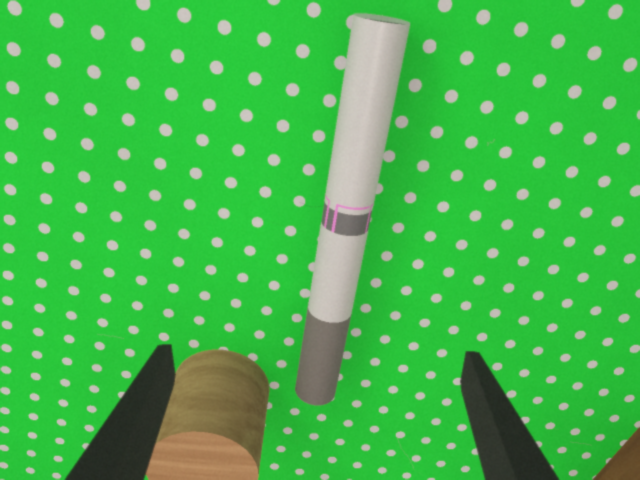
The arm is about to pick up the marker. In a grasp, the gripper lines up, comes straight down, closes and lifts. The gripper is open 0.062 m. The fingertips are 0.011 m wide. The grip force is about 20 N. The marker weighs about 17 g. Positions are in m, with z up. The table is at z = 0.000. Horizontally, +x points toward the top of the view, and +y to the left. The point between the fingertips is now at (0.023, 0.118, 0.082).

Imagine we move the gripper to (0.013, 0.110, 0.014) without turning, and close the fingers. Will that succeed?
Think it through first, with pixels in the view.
Open fingertips: (253, 244) and (440, 249)
Their height above the table: 0.014 m
Way in: clear.
The fingers overlap it by 0.002 m from their tips.
They meet a corner or a slope.
That's too steep for friction to hold.
Answer: No
